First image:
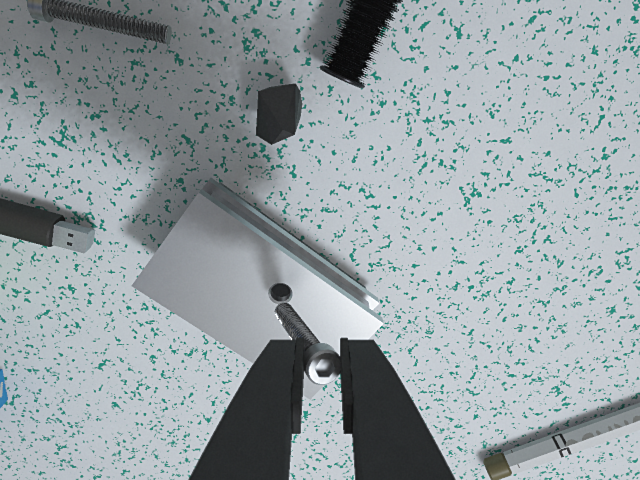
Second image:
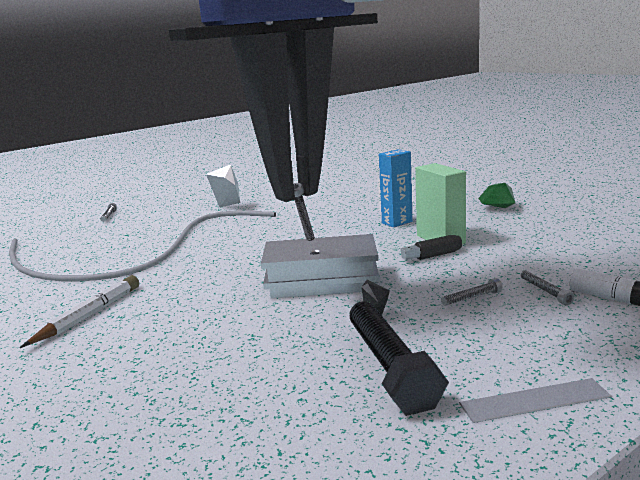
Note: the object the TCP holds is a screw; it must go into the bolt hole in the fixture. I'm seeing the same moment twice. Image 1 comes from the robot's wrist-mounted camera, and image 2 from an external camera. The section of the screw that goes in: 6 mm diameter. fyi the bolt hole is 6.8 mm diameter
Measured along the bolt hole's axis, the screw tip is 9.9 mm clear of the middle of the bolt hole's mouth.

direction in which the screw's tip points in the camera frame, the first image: [-0.31, -0.20, 0.93]
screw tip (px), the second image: (310, 238)

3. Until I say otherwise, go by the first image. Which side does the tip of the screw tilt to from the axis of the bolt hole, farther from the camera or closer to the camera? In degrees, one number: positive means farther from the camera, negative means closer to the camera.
12
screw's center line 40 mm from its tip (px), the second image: (295, 189)
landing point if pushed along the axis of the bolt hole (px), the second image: (311, 252)
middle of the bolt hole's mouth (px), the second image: (314, 252)
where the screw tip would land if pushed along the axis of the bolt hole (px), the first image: (285, 295)

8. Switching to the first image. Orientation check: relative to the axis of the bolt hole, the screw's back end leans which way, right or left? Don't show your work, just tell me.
right

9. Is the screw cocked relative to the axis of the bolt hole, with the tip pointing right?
no
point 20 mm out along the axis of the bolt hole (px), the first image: (275, 325)
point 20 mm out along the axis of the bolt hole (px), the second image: (312, 223)

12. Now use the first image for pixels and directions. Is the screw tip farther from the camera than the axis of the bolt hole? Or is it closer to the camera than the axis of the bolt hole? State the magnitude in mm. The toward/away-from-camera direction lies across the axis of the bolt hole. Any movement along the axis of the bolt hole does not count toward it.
farther, 0.5 mm
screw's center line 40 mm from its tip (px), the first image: (322, 364)
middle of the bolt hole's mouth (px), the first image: (280, 293)
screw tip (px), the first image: (283, 310)
